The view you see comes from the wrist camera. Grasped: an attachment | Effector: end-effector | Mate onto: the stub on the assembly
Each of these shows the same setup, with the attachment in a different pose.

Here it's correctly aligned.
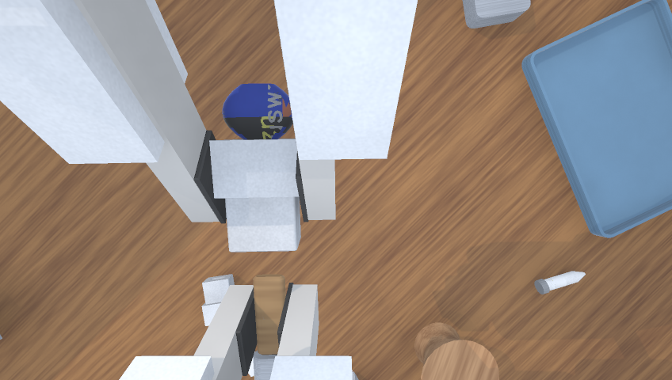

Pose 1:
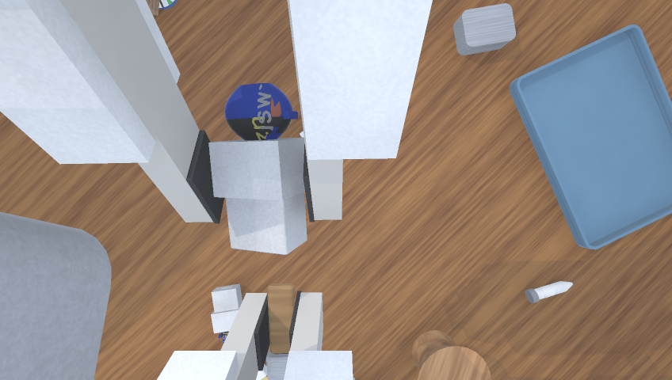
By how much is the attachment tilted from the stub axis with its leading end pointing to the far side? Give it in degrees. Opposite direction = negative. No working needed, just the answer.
3

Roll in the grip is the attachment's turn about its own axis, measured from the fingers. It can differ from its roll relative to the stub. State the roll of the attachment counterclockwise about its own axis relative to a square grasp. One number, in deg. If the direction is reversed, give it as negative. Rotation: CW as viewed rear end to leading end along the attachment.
-23

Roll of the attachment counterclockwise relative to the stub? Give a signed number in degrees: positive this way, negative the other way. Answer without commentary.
-23

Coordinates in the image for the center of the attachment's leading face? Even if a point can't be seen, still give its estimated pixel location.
(269,244)

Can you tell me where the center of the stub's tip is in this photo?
(280,284)

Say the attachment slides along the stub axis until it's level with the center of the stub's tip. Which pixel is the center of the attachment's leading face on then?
(272,304)

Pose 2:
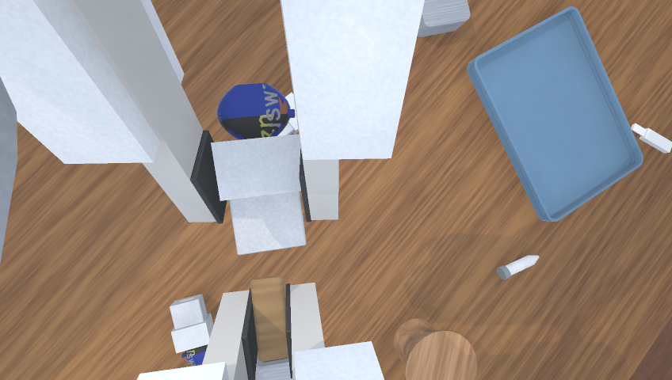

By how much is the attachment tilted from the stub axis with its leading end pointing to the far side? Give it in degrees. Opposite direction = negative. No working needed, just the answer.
0

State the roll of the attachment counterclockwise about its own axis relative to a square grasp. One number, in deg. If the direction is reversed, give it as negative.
9

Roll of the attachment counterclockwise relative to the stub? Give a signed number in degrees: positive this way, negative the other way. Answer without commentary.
1

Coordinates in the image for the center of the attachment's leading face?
(272,244)

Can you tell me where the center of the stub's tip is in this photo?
(266,277)

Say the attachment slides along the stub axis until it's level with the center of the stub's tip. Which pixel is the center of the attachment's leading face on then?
(275,273)

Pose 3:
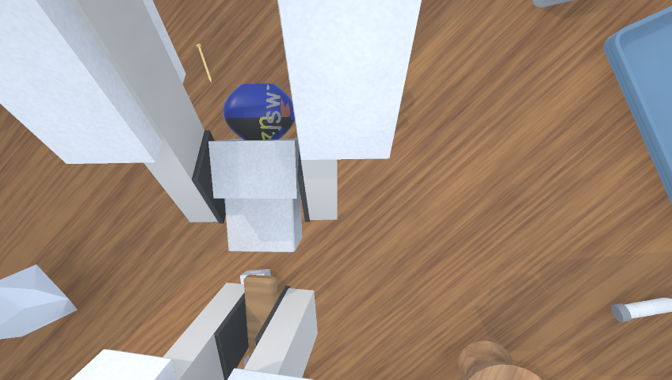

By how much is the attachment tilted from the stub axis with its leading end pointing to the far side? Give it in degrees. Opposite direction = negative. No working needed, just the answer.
1

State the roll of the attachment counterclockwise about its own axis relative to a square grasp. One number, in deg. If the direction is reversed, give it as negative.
-5

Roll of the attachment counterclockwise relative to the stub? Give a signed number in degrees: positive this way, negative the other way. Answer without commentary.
7

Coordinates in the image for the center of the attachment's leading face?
(267,244)

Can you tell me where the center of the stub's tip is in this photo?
(260,276)

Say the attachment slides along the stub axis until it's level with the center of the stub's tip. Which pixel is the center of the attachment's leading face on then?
(268,267)

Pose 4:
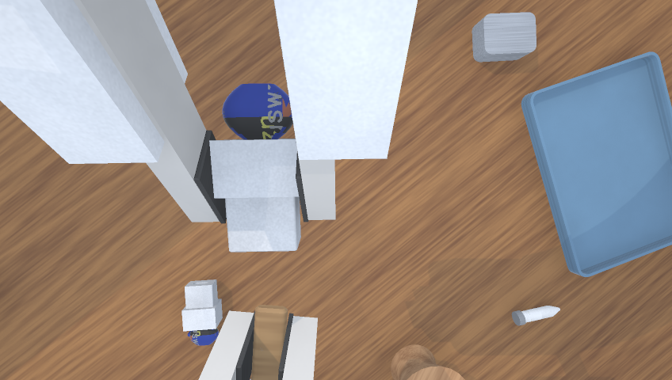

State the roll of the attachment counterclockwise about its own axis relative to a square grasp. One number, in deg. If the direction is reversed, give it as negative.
0

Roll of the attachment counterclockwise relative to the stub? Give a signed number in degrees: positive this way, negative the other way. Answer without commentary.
-2

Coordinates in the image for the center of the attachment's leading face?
(267,244)

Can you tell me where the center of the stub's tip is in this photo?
(271,306)

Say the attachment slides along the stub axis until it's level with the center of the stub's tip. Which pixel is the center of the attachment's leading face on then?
(263,301)

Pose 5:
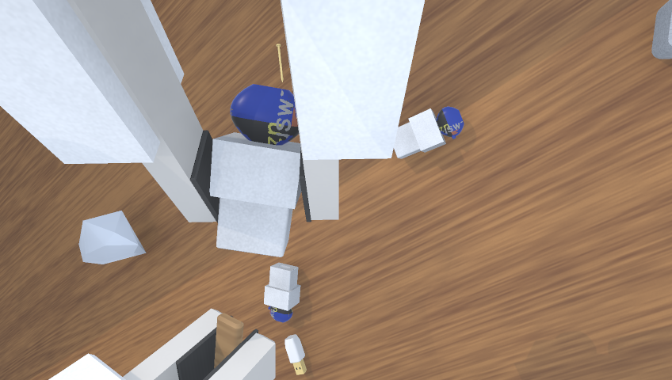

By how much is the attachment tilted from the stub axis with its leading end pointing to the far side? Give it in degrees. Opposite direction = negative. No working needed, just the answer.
0

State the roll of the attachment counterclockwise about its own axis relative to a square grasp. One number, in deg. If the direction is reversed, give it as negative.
0

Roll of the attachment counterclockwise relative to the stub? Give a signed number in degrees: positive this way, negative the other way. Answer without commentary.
27

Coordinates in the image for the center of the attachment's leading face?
(254,243)

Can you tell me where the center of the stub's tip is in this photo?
(230,318)

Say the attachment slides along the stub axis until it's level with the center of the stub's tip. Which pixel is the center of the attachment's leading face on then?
(247,317)

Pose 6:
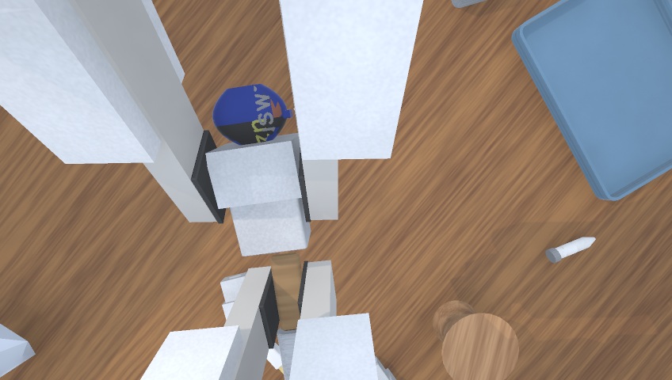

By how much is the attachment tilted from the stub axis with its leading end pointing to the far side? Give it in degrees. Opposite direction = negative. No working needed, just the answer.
6

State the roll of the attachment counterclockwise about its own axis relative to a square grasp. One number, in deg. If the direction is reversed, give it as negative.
-2

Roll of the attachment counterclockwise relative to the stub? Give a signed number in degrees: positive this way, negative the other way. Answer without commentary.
-3

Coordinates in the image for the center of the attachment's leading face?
(278,243)

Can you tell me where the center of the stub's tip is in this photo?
(284,254)

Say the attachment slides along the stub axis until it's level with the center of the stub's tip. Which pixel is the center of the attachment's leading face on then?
(280,260)
